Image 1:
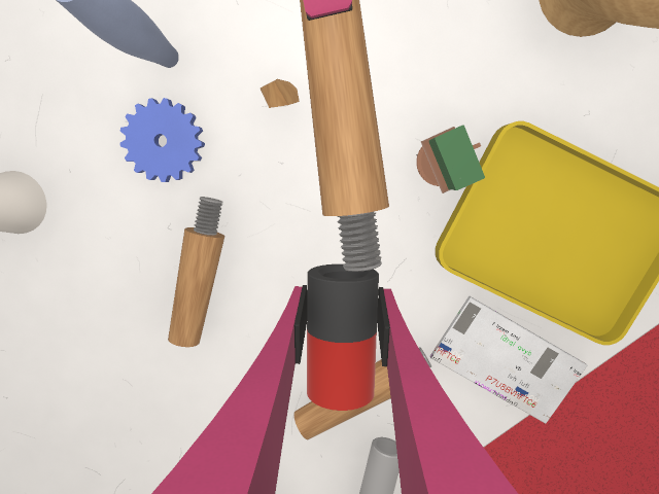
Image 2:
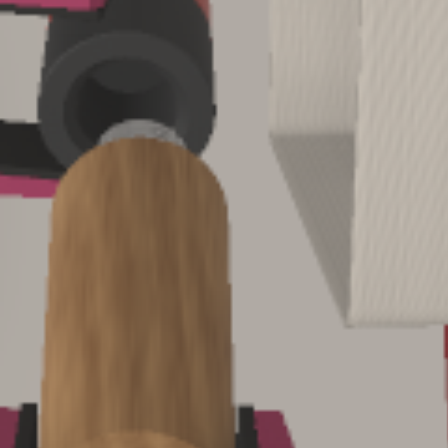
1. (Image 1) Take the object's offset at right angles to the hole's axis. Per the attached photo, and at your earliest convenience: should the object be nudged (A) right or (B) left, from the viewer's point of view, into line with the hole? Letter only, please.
B
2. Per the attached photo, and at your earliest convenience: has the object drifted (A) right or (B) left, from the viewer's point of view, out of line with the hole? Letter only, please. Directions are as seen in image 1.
A
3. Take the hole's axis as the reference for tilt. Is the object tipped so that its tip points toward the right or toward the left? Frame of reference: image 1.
Its tip points toward the right.
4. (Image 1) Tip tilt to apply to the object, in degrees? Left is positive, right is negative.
+9°
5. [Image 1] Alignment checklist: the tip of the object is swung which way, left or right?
right
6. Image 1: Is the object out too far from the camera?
Yes
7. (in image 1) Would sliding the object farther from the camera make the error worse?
Yes
